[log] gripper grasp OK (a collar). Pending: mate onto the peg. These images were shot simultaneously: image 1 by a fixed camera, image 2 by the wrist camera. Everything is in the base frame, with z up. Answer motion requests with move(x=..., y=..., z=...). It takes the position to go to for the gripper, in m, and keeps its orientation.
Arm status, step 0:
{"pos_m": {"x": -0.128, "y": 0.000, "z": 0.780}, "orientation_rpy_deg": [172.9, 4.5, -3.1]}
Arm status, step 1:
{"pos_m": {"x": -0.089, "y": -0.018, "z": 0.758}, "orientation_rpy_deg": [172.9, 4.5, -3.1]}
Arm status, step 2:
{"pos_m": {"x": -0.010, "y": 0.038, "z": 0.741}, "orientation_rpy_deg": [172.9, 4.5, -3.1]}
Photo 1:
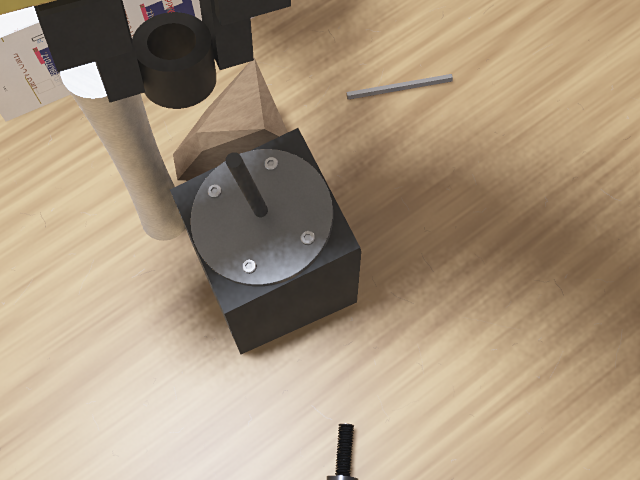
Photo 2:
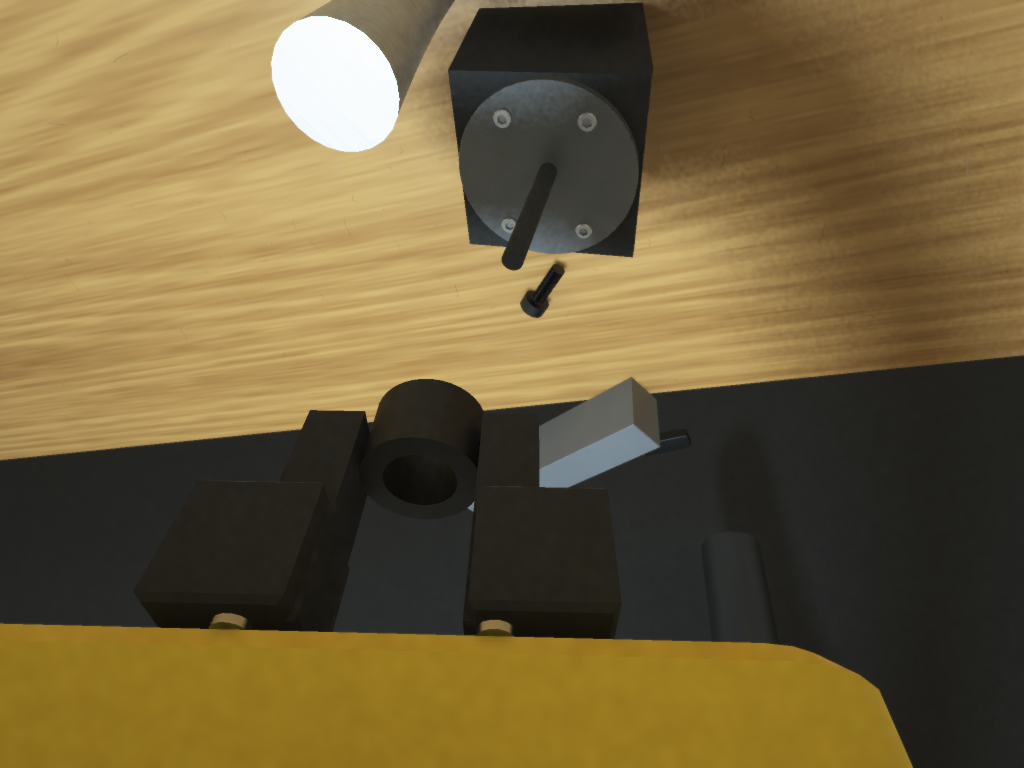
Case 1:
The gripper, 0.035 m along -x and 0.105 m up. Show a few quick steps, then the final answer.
Now at {"x": -0.010, "y": 0.038, "z": 0.741}
Move by {"x": -0.035, "y": 0.000, "z": 0.105}
x: -0.010 - 0.035 = -0.045
y: 0.038 + 0.000 = 0.038
z: 0.741 + 0.105 = 0.846
=> move(x=-0.045, y=0.038, z=0.846)
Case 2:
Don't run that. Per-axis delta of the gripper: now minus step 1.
{"x": 0.079, "y": 0.056, "z": -0.017}
